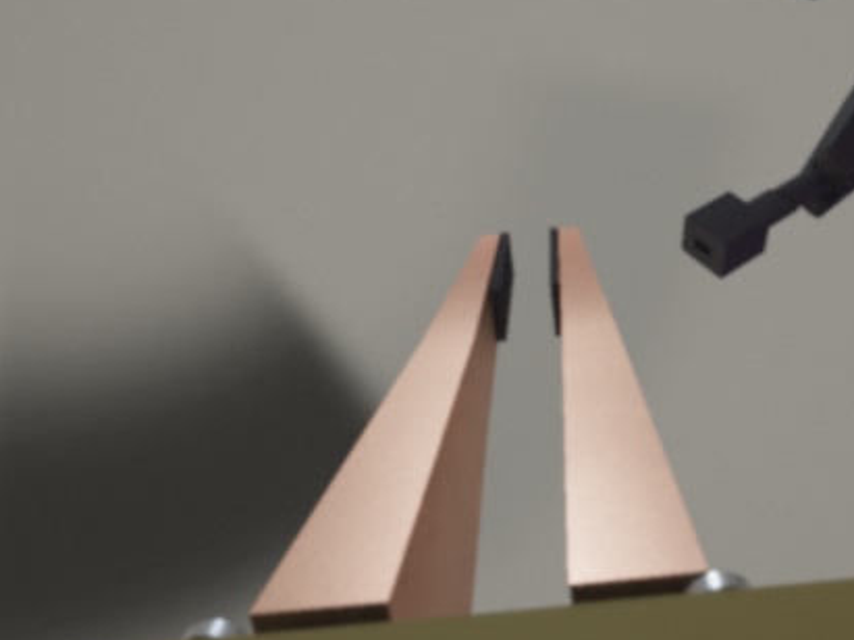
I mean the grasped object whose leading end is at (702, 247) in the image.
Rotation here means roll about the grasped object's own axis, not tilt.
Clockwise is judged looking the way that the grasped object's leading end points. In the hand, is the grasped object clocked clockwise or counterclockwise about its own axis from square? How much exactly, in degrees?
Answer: Clockwise, 22°
